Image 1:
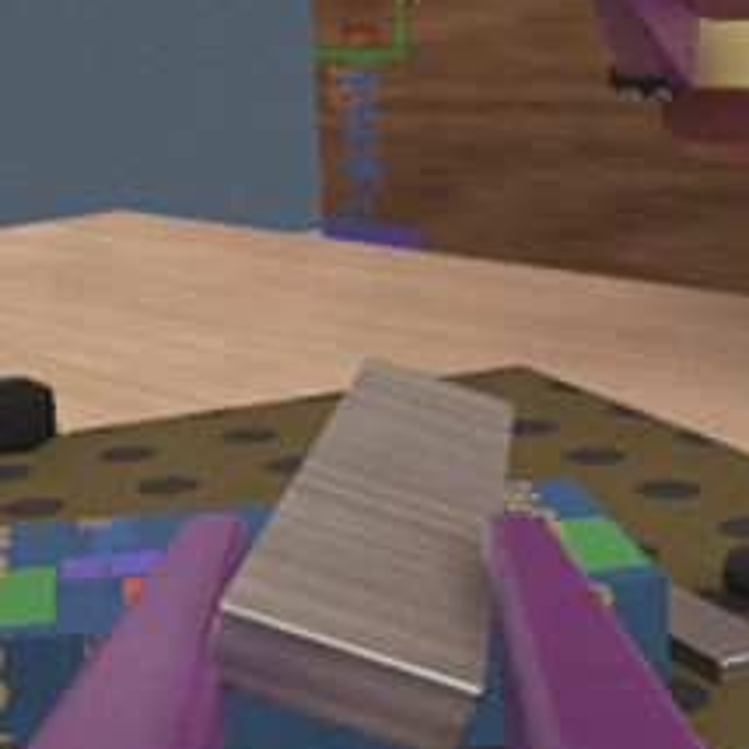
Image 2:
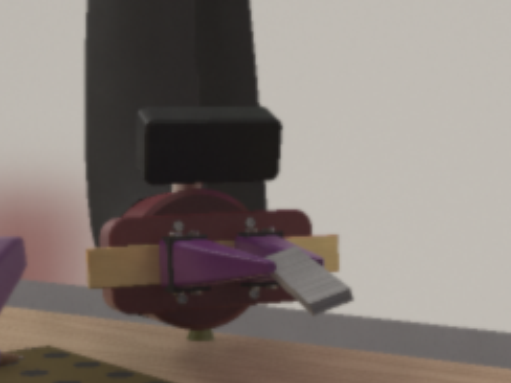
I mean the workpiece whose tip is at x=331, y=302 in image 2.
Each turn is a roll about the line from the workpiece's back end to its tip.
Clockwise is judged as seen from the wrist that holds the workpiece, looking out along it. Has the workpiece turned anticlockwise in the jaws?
no
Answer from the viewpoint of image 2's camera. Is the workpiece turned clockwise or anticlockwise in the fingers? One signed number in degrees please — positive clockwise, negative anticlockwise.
-18
